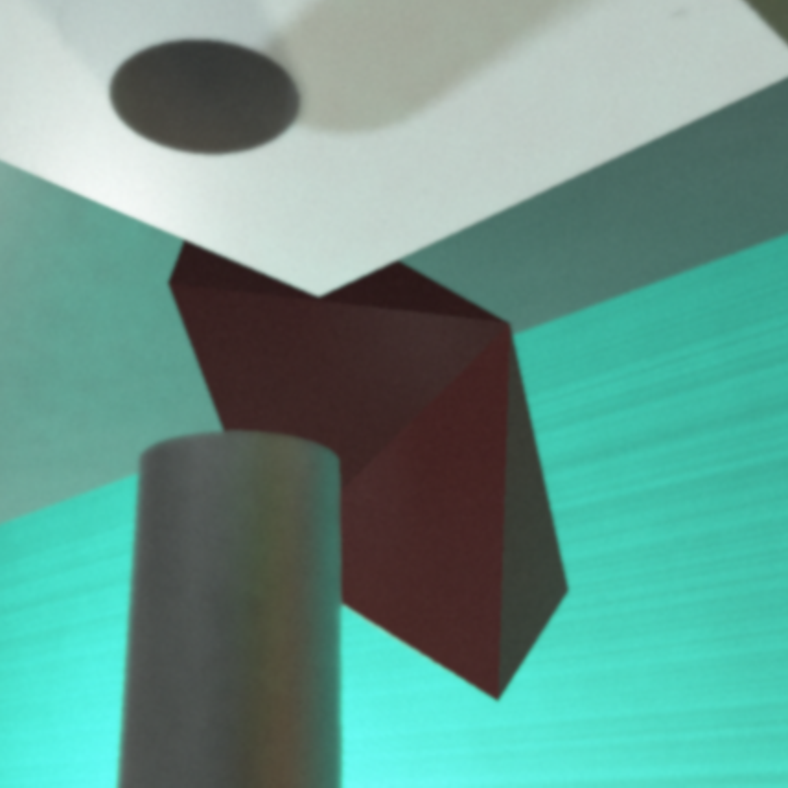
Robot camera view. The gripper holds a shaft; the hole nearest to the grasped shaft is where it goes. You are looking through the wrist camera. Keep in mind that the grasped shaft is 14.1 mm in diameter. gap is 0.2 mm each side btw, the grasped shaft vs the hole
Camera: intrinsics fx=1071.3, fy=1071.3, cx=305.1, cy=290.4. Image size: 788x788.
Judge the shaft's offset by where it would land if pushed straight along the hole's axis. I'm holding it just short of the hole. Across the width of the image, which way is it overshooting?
To the right.
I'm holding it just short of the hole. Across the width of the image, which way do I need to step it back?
To the left.
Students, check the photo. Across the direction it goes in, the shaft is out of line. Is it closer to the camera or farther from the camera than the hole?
Farther
